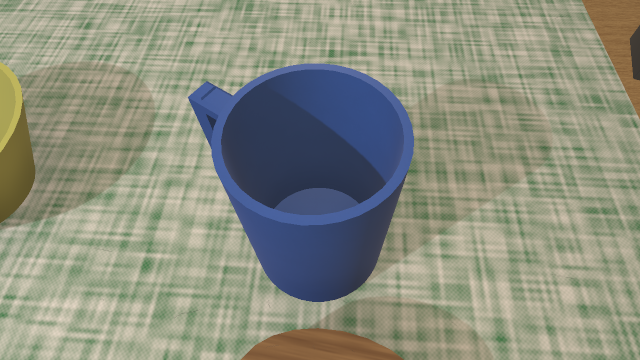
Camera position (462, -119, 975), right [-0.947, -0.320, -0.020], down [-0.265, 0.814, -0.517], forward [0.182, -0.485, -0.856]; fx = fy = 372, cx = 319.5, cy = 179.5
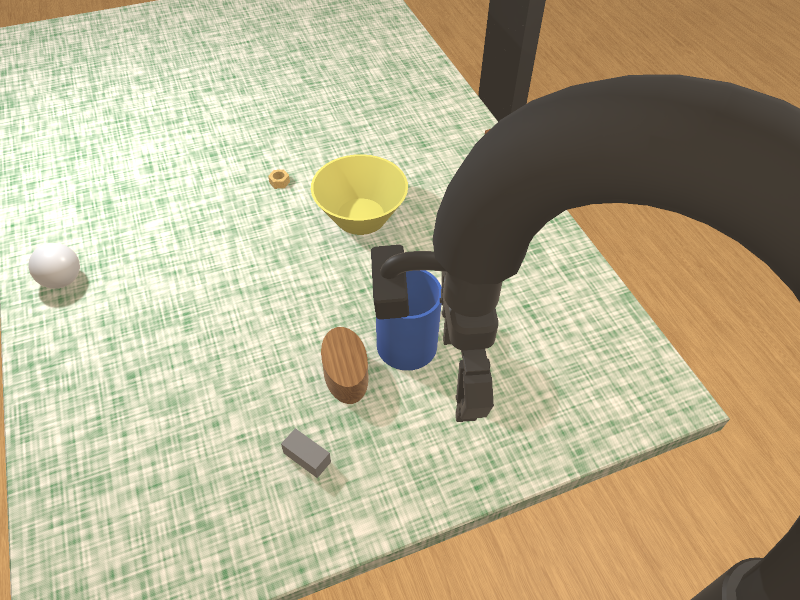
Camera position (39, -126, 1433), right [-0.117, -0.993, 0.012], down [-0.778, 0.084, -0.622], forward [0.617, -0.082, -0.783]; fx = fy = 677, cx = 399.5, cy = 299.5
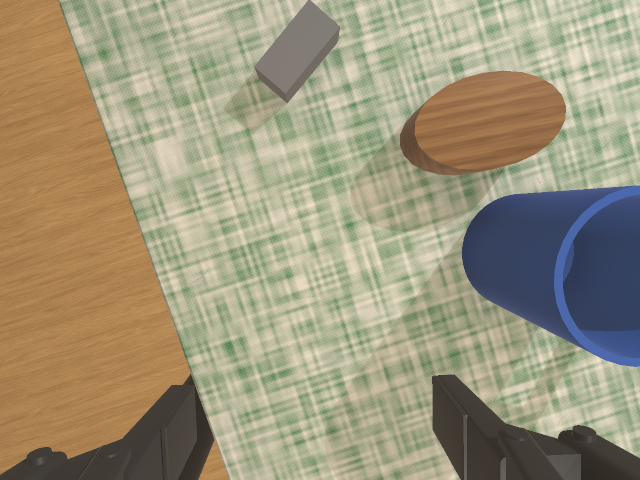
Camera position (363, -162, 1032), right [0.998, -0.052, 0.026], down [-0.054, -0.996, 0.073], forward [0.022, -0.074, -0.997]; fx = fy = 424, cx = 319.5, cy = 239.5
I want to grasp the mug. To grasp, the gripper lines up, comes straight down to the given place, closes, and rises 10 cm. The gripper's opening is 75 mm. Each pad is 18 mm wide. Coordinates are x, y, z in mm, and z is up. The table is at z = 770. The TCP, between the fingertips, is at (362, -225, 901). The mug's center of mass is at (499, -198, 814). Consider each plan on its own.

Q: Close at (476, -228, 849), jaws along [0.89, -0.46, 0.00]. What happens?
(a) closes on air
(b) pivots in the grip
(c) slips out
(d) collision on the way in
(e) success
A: c

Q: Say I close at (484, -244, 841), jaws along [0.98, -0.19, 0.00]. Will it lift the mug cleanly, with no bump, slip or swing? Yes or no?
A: No

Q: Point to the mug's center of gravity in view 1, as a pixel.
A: (306, 198)
